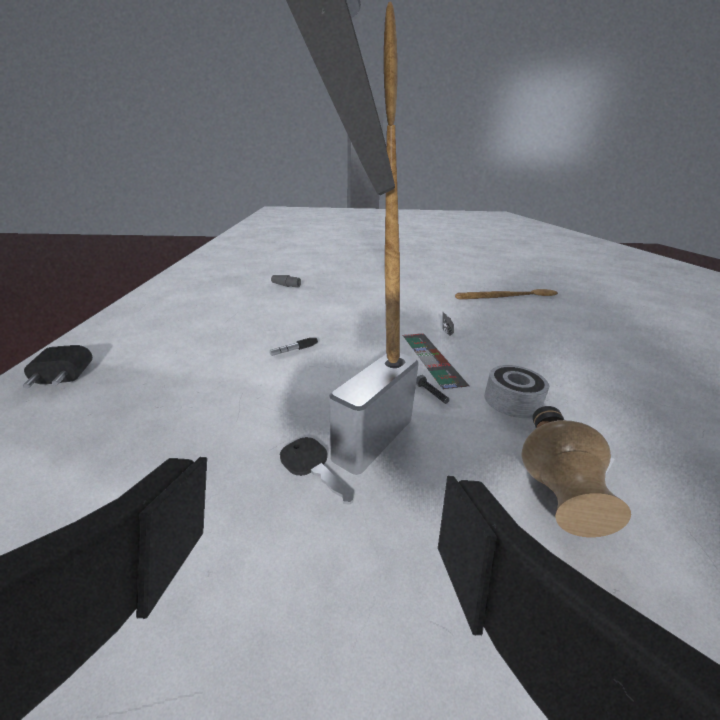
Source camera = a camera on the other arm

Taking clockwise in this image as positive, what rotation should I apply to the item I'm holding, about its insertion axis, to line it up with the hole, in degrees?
+30.8°
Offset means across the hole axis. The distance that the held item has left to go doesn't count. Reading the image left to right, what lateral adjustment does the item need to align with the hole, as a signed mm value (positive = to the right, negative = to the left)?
+1.4 mm
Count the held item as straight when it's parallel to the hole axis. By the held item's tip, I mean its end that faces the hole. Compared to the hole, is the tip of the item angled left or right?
Right.
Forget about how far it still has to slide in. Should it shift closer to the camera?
No
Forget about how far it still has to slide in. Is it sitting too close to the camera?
Yes
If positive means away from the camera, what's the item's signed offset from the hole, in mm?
-7.7 mm
